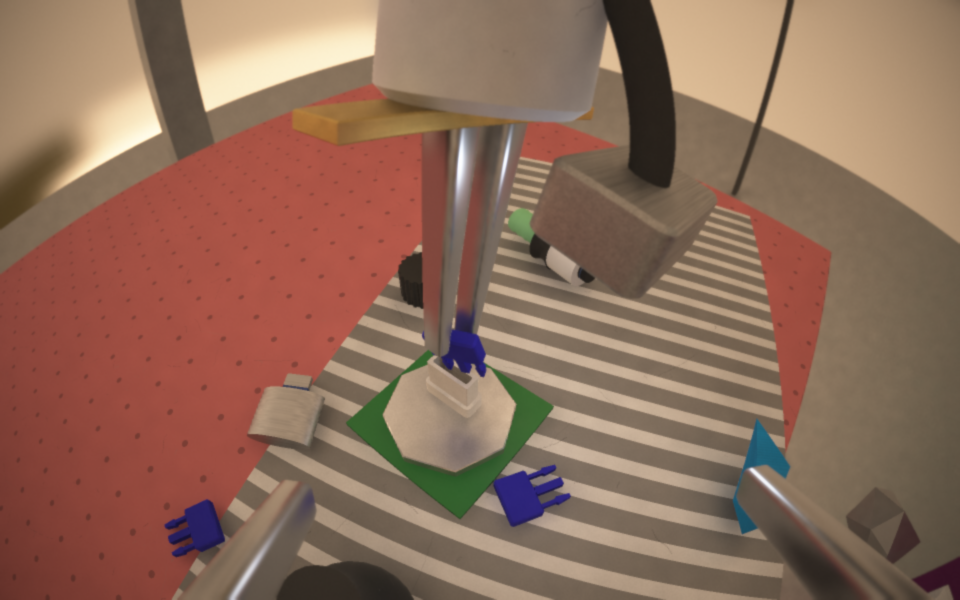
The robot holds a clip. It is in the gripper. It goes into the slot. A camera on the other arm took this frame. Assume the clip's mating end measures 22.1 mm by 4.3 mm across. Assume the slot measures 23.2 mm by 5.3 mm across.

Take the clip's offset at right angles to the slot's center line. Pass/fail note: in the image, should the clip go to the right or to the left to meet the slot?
To the left
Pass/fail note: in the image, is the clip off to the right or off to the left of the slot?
Off to the right
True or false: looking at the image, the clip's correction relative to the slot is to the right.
False
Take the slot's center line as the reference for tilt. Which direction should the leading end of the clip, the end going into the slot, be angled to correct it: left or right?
left
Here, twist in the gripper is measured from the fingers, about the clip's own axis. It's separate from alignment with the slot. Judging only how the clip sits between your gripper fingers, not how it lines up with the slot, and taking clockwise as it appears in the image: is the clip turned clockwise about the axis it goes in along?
No
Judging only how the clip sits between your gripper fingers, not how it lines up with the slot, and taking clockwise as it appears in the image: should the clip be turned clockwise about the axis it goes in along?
Yes
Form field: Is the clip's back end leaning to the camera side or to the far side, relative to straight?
The back end leans 8° to the camera side.
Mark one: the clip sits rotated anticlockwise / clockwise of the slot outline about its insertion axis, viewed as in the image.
anticlockwise
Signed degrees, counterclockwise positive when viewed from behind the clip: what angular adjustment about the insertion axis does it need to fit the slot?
-18
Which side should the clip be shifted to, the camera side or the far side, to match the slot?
The far side, 4.6 mm.
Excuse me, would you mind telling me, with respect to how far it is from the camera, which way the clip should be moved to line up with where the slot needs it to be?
Farther from the camera
